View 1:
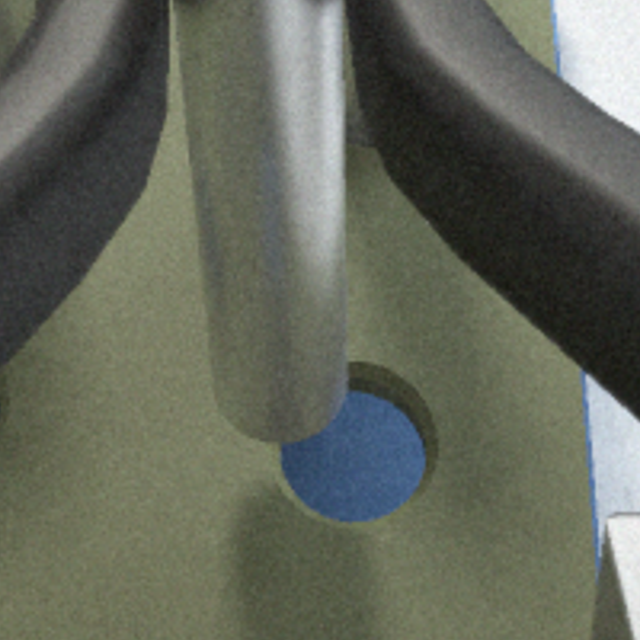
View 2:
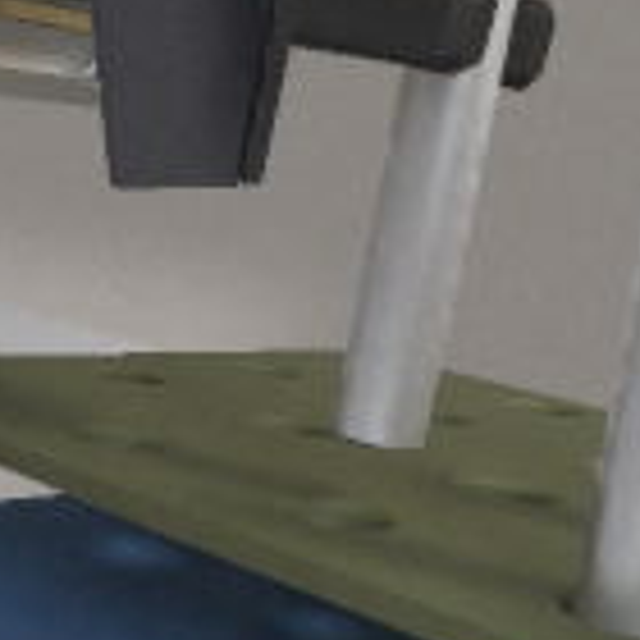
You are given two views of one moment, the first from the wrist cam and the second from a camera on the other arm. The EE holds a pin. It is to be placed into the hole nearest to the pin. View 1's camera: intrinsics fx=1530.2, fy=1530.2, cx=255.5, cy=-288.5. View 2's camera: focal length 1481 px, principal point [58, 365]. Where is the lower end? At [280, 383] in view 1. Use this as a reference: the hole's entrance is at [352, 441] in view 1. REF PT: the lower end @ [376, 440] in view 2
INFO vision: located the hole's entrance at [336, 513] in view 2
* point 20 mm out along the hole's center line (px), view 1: [350, 313]
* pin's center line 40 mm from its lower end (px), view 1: [260, 58]
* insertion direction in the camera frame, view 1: [0.04, 0.80, 0.60]
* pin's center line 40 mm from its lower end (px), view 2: [441, 122]
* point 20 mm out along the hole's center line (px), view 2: [361, 354]
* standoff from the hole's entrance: 8.9 mm
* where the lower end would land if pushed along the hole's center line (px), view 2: [365, 508]
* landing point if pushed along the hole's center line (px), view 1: [283, 437]
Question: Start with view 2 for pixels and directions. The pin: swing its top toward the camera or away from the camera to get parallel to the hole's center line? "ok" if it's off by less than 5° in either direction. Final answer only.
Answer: ok
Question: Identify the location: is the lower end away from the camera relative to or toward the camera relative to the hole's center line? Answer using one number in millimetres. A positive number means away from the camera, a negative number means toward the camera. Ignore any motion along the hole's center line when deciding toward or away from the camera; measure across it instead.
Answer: 5.0
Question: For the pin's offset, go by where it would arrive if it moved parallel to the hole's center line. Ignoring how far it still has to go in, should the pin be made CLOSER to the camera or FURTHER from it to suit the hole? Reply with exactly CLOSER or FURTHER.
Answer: CLOSER
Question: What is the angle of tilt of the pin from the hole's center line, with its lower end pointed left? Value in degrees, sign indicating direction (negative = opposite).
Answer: 2
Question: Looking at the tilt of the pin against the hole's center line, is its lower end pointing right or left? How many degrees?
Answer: left, 2°
